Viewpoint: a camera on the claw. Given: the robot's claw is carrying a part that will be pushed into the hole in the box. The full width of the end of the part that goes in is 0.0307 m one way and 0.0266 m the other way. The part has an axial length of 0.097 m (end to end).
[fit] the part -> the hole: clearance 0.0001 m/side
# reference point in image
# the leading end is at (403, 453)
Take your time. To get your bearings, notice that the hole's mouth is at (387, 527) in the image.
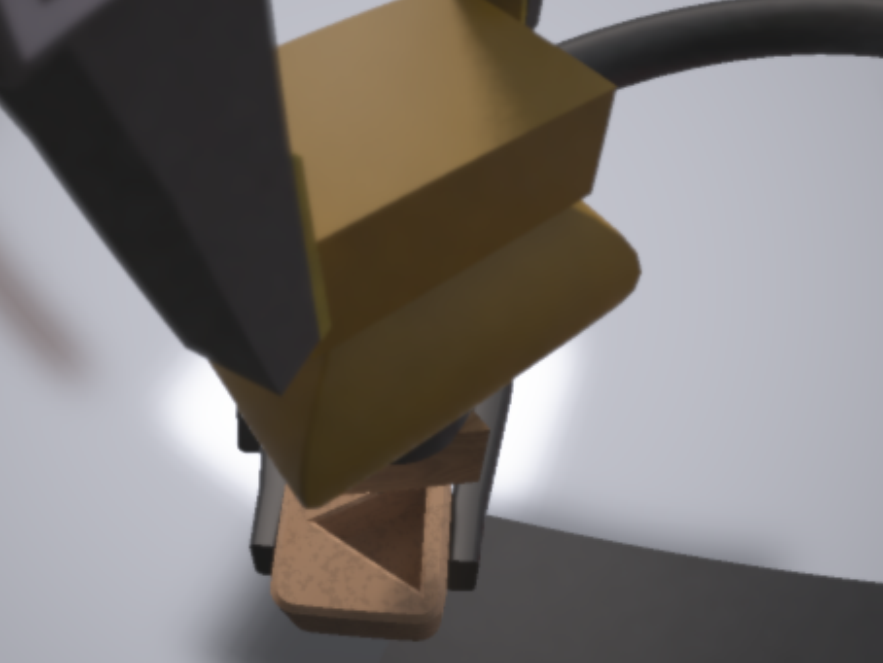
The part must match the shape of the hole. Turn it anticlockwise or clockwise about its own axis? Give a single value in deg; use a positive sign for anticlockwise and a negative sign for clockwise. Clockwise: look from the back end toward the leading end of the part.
-40
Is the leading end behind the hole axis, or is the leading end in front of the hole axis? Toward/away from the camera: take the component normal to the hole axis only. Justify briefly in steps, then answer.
Leading end at (403, 453), hole at (387, 527)
Gap along the axis ≈ 23.9 mm
Pushed straight in, it lands at (404, 492)
Its miss has a component of 33.5 px away from the viewer
Scale that way ≈ 3.8 px/mm
Offset = 33.5 / 3.8 = 8.8 mm
Answer: Behind
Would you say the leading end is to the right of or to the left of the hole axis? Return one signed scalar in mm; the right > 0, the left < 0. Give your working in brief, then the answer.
Leading end at (403, 453), hole at (387, 527)
Gap along the axis ≈ 23.9 mm
Pushed straight in, it lands at (404, 492)
Its miss has a component of 19.9 px to the right
Scale that way ≈ 4.09 px/mm
Offset = 19.9 / 4.09 = 4.9 mm
Answer: 4.9
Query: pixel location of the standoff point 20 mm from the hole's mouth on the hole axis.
(383, 499)
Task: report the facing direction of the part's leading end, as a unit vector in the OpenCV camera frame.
[0.03, 0.61, 0.80]
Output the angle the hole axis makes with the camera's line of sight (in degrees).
18
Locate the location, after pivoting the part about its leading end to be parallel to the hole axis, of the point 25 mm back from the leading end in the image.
(400, 400)
